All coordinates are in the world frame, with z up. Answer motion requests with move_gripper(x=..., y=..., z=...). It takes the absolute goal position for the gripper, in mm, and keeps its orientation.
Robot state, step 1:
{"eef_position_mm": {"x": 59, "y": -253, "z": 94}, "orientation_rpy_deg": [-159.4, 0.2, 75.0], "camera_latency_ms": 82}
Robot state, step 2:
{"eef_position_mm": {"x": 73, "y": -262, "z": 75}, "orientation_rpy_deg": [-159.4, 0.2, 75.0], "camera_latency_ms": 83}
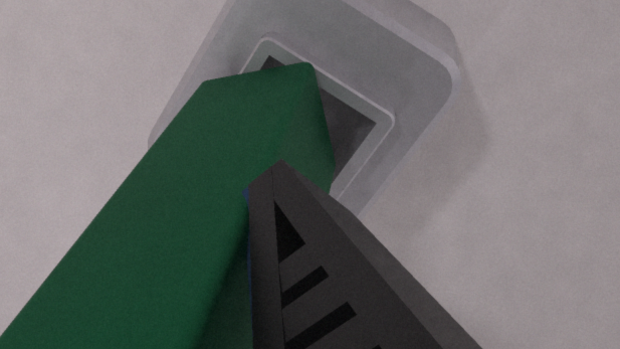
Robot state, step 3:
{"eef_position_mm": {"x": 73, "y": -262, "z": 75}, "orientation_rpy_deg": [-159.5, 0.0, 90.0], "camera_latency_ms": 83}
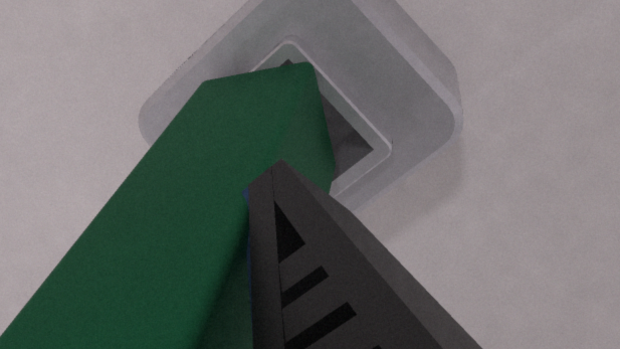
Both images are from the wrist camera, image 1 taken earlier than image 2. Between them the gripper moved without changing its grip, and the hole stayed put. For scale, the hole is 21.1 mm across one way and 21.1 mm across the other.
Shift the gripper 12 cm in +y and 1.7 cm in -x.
move_gripper(x=56, y=-142, z=75)
